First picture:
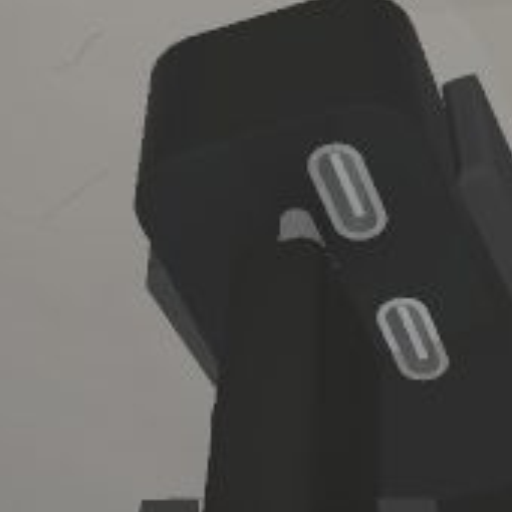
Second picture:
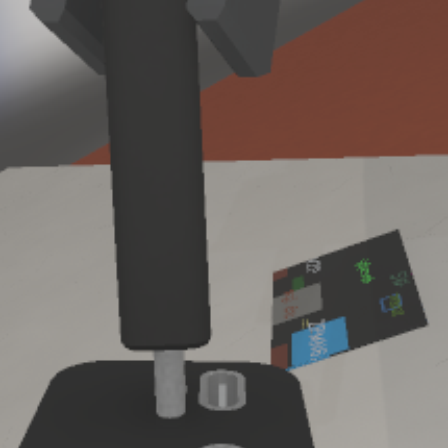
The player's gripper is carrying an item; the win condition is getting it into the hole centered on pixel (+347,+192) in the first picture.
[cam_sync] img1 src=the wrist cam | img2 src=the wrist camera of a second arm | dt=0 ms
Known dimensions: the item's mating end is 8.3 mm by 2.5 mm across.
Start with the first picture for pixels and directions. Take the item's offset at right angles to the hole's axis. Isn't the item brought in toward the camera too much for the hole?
No
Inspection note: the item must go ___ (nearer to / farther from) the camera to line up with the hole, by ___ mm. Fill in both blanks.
Nearer to, 5 mm
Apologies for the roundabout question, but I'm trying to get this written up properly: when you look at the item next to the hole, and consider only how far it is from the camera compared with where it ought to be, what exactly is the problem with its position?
It's too far from the camera
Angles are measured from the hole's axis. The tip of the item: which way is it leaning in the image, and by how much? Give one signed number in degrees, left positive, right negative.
-3°
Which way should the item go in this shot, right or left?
It should go right.
